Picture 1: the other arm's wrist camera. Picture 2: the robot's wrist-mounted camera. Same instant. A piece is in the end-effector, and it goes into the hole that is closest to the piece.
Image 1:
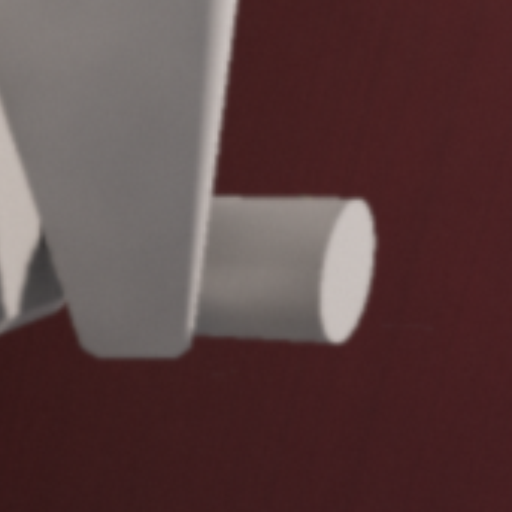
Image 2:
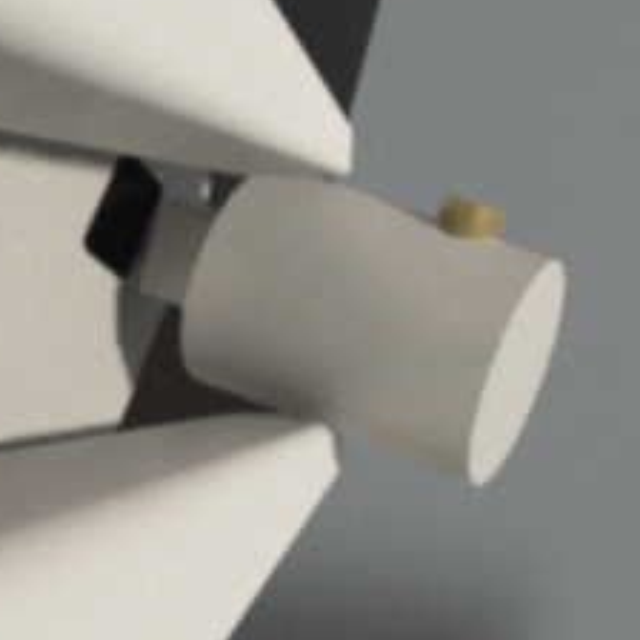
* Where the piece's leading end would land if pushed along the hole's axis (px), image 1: (52,258)
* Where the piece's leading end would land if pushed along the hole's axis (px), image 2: (154,244)
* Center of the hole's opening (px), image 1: (53,213)
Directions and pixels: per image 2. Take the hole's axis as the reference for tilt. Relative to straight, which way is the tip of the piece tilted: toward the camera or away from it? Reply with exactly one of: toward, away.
away
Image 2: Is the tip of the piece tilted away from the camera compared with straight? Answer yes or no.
yes
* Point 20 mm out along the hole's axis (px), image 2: (382,248)
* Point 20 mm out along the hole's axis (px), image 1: (244,214)
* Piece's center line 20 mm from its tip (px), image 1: (247,265)
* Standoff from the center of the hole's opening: 1.5 mm
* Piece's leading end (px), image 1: (66,259)
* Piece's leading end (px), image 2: (172,246)
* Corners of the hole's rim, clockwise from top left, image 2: (124,145), (165,187), (125,282), (80,245)
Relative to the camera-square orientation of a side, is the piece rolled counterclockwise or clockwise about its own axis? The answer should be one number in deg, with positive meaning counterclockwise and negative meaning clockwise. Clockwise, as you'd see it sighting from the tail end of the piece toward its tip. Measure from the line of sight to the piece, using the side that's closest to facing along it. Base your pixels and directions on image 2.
9.1
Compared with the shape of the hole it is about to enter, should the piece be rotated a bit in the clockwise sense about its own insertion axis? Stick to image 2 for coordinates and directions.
Yes
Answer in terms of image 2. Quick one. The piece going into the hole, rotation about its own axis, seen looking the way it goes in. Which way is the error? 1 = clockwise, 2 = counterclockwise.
2
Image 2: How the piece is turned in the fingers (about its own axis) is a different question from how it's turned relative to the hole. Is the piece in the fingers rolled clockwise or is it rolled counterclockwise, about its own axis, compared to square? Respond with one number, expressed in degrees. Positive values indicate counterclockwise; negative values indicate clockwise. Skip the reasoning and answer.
-1.2
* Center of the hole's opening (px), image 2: (124,214)
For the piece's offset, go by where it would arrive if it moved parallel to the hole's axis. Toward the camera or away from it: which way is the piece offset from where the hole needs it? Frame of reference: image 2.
Away
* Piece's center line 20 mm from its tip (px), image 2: (398,328)
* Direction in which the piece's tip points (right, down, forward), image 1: [-0.94, 0.00, 0.35]
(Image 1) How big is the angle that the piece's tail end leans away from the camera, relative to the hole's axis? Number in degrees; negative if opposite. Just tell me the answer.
-12.3
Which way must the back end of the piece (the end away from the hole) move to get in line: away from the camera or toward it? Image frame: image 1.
Away from the camera
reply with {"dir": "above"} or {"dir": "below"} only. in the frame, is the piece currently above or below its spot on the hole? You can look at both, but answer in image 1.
{"dir": "below"}
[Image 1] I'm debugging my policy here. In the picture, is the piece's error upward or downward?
Downward
